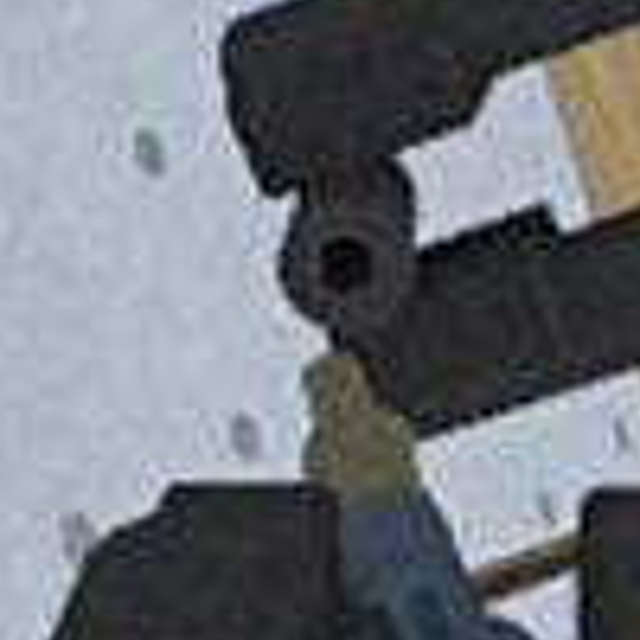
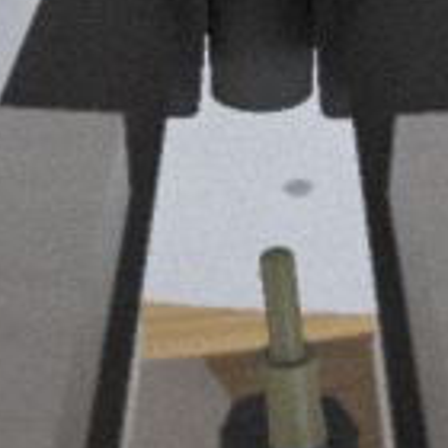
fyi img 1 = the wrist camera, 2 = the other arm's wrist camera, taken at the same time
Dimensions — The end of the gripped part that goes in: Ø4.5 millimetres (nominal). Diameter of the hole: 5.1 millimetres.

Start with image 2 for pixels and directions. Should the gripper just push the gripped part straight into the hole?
No. Swing the gripped part's back end 5° left and 9° to the far side, pivoting on its leading end. Move the gripped part 2 mm left. Then guide it straight in.
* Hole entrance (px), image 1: [344, 267]
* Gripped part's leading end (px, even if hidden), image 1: [329, 377]
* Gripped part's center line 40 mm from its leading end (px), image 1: [417, 623]
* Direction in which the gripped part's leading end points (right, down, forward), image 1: [-0.18, -0.29, 0.94]
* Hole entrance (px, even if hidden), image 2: [261, 89]
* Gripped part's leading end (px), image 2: [276, 252]
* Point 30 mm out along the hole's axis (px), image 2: [262, 290]
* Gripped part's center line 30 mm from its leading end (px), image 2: [297, 435]
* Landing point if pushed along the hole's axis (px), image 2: [276, 87]
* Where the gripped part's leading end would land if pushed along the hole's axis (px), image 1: [348, 286]
